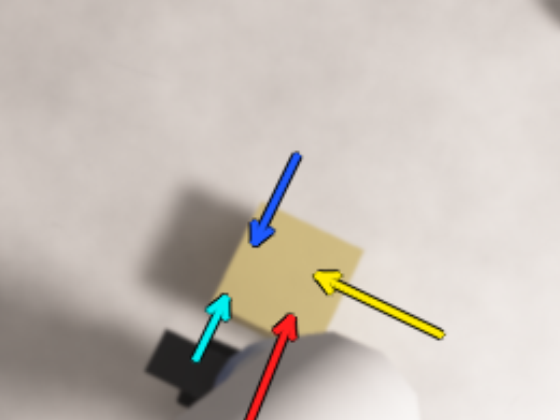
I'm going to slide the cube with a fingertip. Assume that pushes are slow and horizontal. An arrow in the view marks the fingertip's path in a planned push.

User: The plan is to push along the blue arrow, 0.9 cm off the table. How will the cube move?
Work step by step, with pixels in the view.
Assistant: The push goes from (296, 156) to (254, 242).
In the view, it goes mostly down.
The center of mass is at (284, 281).
The push's line passes left of the center of mass.
Pushing down, left of the center of mass, turns it counterclockwise.
Answer: It slides, and turns counterclockwise by about 15° (seen from above).
